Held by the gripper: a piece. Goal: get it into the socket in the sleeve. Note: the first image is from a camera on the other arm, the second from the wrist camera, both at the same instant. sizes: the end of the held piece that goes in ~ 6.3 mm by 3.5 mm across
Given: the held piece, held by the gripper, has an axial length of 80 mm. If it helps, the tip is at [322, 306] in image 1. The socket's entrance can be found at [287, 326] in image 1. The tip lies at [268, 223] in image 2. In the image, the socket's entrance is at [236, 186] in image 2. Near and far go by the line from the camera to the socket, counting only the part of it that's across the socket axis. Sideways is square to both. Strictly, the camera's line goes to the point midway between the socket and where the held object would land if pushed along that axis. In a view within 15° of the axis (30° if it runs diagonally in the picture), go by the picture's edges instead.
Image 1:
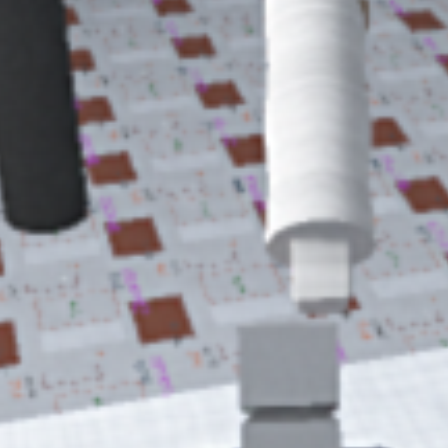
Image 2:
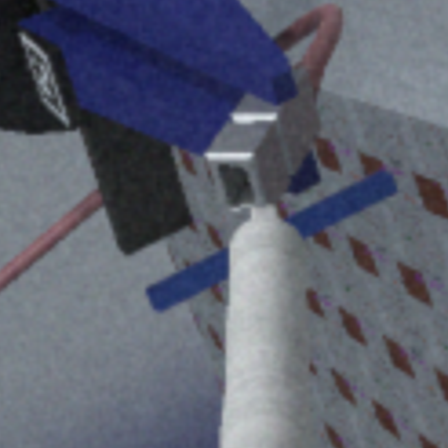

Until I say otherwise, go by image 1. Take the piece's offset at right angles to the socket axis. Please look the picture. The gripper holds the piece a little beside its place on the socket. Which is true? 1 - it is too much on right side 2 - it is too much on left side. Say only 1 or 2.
1
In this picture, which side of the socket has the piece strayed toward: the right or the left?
It has strayed toward the right.
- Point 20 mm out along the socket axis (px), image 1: [281, 129]
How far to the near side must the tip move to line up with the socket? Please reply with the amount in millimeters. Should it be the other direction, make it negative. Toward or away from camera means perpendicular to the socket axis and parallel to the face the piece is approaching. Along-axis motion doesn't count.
4.8
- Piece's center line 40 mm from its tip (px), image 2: [267, 442]
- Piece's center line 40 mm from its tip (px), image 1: [315, 8]
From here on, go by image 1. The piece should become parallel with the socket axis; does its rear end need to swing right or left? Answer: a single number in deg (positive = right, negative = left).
-1
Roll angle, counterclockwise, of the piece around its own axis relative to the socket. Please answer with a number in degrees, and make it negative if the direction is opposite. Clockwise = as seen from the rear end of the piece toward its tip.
-1
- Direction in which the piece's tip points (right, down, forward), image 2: [-0.01, -0.36, 0.93]
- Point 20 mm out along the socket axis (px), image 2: [176, 282]
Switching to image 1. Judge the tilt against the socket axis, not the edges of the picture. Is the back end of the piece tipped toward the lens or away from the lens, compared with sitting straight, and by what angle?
Away from the lens, 21°
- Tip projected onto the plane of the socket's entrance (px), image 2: [276, 210]
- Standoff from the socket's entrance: 2.8 mm
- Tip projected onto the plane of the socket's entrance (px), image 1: [323, 333]
